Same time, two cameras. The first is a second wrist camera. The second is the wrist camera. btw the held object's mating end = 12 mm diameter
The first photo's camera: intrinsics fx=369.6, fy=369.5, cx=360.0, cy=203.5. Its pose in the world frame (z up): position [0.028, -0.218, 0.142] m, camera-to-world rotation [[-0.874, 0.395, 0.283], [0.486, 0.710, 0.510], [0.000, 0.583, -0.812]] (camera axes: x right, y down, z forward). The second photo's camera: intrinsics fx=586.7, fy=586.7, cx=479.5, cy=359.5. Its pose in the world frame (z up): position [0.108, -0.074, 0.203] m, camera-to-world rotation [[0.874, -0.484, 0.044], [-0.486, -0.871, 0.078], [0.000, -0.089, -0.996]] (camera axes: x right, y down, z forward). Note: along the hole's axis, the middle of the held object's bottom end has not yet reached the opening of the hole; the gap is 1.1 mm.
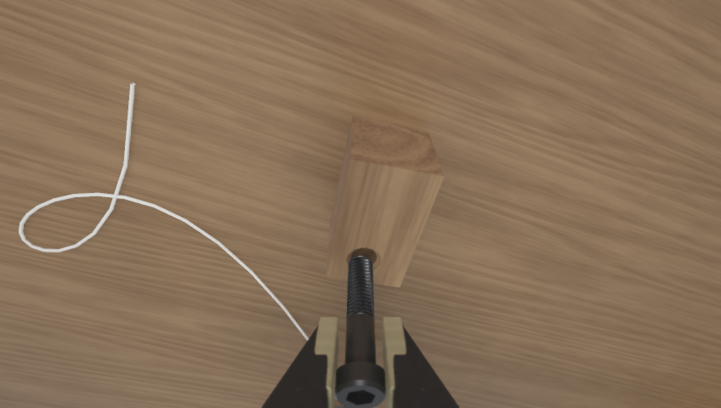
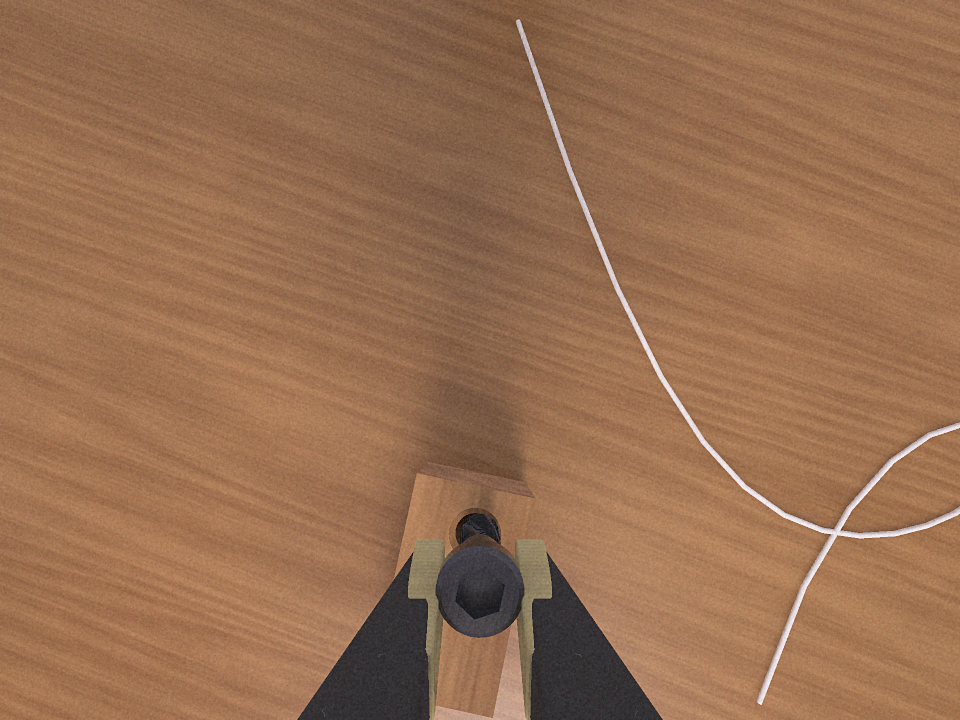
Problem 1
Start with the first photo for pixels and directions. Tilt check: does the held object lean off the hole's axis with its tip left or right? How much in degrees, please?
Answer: 0°

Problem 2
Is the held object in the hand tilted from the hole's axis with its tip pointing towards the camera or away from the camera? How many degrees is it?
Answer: 0°

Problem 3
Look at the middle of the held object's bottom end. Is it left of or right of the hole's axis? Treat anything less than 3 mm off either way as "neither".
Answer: neither

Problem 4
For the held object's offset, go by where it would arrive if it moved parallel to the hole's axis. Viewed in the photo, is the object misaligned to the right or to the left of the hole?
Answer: Left

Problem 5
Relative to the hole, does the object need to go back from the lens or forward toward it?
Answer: Forward toward the lens, 0.9 mm.

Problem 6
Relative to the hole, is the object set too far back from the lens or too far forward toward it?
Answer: Too far back from the lens, 0.9 mm.
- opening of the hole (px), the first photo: [363, 260]
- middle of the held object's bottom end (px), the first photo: [360, 263]
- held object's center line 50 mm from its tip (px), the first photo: [360, 360]
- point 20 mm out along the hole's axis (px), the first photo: [364, 292]
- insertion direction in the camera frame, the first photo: [0.00, -0.58, 0.81]
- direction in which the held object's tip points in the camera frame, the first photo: [0.00, -0.59, 0.81]
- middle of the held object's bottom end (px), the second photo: [479, 532]
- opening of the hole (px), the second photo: [474, 534]
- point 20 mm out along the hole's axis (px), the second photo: [474, 549]
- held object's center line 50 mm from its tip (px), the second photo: [479, 575]
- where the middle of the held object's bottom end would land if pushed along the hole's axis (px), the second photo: [479, 531]
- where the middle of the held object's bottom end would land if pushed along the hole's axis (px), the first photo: [360, 261]

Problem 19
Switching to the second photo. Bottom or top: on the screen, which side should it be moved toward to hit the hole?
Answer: bottom

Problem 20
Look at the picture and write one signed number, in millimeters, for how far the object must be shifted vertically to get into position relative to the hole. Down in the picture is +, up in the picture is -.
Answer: +1.0 mm
